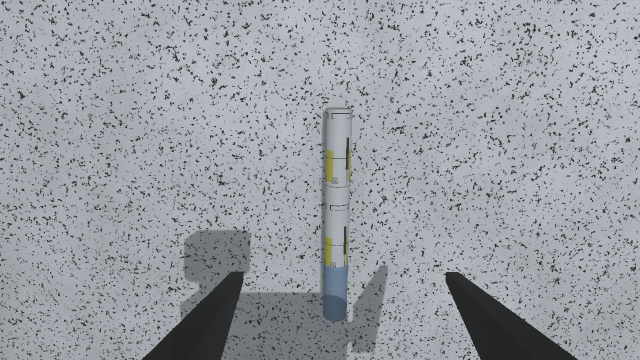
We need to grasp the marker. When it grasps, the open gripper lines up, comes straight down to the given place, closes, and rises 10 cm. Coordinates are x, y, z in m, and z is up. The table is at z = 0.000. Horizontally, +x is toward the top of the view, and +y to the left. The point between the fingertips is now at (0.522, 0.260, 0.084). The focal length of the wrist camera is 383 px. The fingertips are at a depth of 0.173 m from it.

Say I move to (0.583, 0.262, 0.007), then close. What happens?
It's held firmly, and lifts cleanly.

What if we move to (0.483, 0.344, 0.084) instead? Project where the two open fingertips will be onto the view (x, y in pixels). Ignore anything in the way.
(71, 347) and (261, 348)
